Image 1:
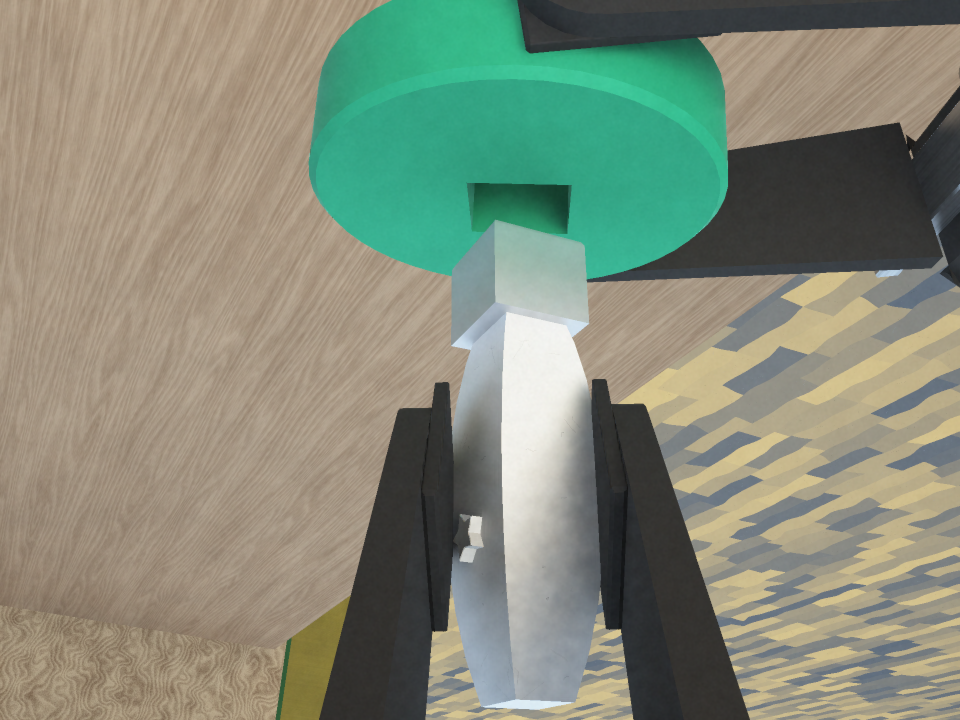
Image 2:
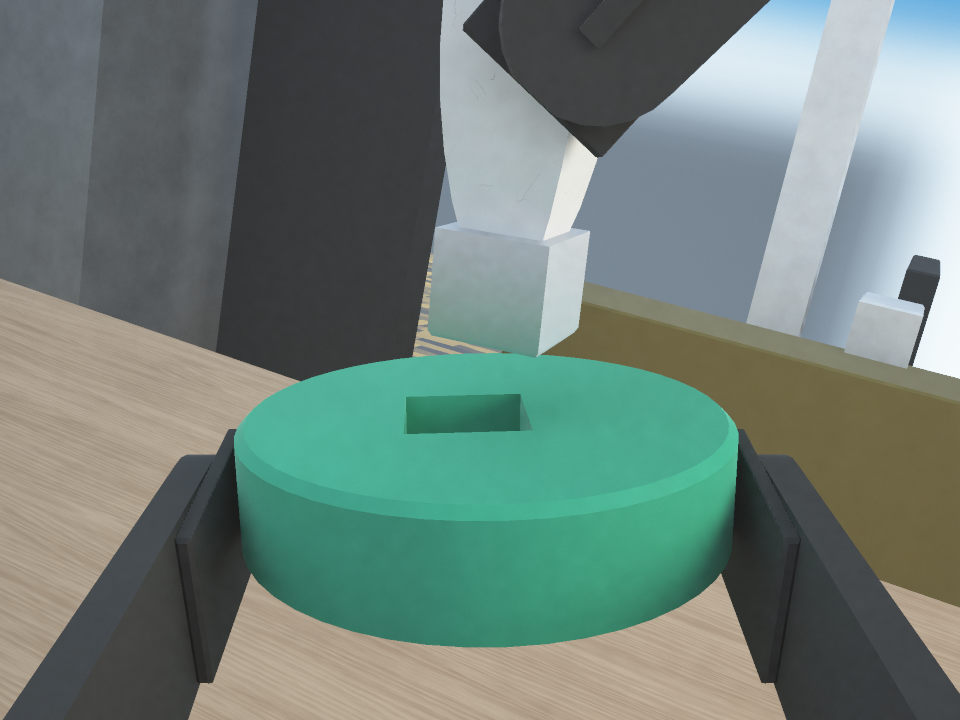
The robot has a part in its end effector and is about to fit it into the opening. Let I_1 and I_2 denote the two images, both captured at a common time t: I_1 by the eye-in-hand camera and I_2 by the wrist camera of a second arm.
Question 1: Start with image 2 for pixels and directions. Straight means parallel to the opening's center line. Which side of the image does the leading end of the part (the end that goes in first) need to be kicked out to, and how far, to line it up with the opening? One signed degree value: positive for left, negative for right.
-6°
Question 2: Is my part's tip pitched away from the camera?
Yes.
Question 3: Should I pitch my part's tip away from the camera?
No.
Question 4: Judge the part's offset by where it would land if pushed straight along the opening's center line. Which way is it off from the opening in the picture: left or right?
Right
